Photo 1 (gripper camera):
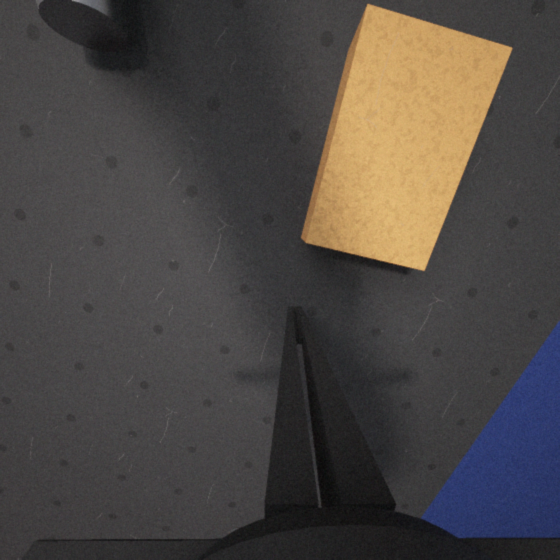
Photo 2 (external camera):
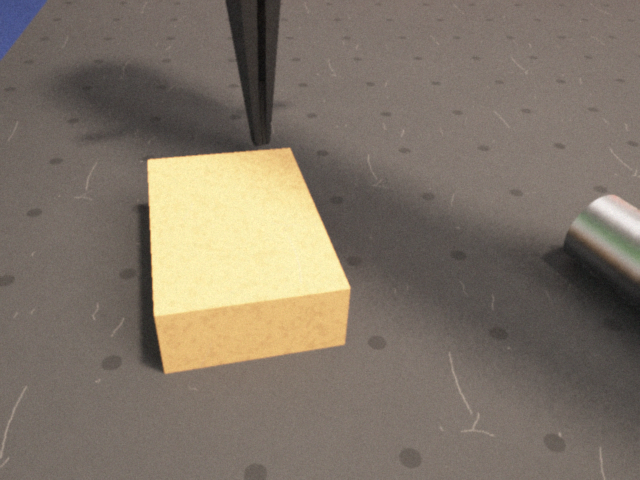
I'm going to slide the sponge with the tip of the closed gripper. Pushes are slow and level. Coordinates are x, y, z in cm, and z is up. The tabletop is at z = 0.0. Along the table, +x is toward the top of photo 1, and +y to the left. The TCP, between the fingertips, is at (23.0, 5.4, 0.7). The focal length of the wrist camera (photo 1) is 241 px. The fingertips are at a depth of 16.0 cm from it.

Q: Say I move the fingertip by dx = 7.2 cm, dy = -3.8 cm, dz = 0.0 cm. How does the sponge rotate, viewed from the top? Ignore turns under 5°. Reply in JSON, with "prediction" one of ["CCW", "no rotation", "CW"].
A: {"prediction": "no rotation"}

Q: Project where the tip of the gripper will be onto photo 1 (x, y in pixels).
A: (361, 194)

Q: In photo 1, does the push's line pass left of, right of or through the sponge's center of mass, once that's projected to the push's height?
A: Through it

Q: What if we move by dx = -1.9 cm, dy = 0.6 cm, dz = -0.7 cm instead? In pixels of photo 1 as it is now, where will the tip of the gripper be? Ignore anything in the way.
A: (285, 330)
